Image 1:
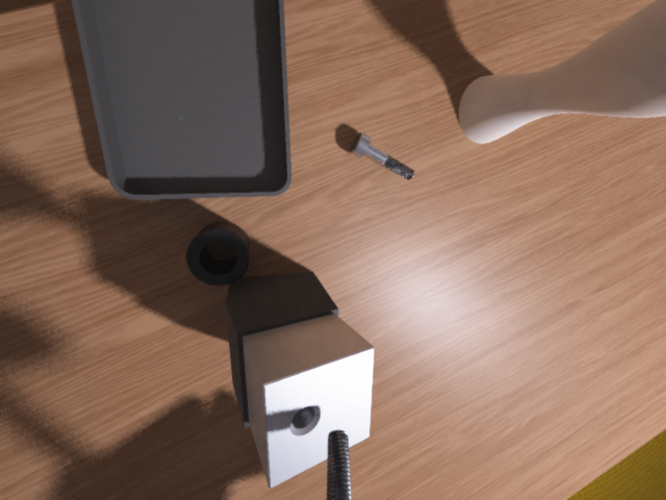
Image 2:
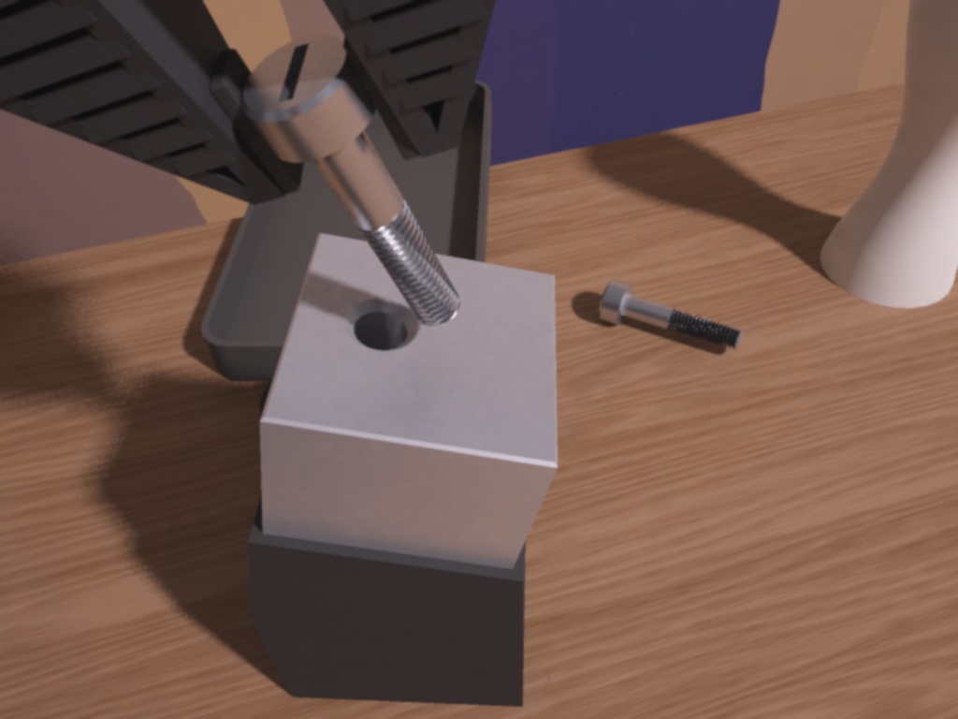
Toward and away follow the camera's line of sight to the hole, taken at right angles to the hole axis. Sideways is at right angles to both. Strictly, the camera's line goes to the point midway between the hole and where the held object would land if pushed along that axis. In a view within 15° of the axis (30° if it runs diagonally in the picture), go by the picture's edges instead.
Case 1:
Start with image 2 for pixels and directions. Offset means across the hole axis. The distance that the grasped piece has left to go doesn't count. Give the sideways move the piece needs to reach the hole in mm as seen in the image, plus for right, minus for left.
-9.2 mm
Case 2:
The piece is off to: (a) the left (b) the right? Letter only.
b
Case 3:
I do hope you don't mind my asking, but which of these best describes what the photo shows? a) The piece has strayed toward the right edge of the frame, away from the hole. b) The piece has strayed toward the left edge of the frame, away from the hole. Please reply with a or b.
a
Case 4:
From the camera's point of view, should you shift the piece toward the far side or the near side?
The far side
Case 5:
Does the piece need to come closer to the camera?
No.
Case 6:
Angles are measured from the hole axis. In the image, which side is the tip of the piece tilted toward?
Right
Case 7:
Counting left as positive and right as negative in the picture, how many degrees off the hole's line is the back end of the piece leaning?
28°
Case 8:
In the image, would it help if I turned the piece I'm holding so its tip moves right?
No
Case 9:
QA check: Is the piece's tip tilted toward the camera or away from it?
The tip is tilted 11° away from the camera.
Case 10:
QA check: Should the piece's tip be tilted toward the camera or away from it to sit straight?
The tip should be tilted 11° toward the camera.
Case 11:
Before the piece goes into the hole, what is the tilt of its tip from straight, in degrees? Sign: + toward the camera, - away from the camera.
-11°
